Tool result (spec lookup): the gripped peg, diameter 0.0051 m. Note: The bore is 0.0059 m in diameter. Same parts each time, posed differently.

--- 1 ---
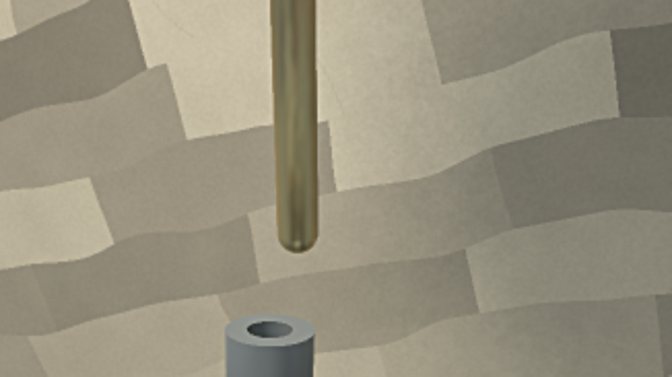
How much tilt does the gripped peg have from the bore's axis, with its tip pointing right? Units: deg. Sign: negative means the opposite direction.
2
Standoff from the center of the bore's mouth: 10.1 mm

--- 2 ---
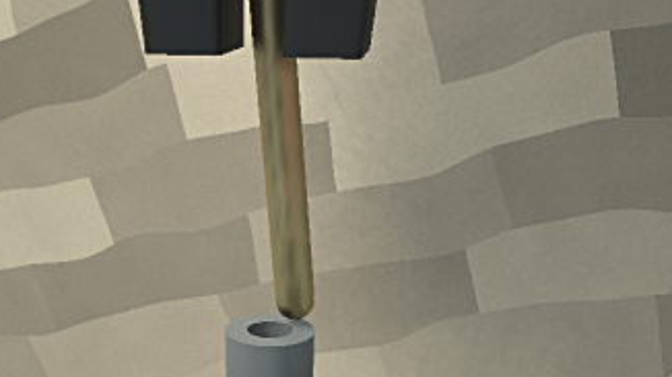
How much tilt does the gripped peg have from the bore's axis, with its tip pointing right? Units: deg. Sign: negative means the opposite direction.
6
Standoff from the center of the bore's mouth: 0.6 mm
